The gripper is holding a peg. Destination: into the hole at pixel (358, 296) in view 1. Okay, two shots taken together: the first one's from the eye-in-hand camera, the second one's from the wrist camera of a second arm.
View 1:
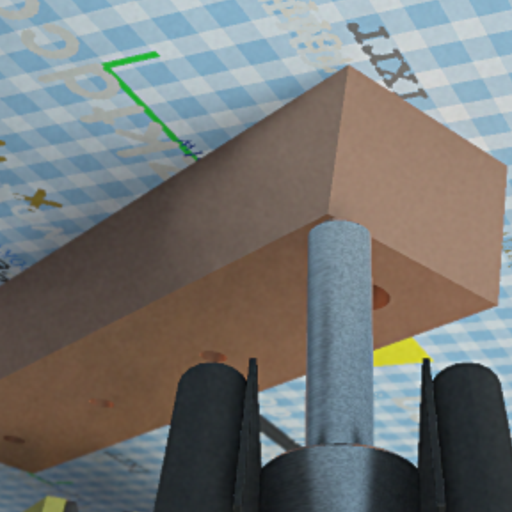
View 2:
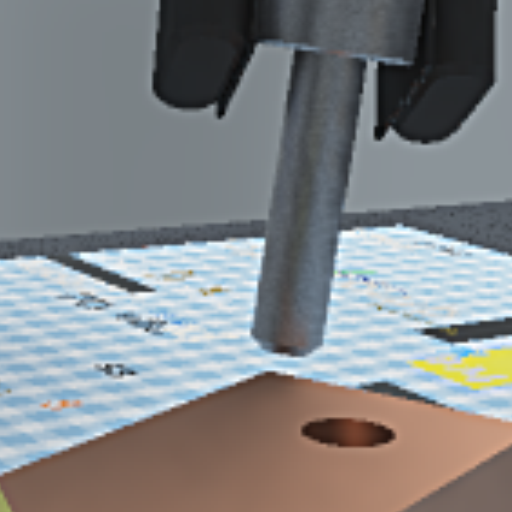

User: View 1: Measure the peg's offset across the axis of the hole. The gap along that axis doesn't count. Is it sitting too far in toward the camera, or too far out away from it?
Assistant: Too far in toward the camera
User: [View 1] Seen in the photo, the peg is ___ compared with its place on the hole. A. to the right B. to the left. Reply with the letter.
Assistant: B
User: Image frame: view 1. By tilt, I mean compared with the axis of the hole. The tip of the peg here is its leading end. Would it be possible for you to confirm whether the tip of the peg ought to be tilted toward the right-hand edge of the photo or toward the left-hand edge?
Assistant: It ought to be tilted toward the right-hand edge.
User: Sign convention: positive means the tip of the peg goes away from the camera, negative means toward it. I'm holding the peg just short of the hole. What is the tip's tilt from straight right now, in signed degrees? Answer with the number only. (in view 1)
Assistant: 3.8
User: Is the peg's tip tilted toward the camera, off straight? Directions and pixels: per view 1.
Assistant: No.
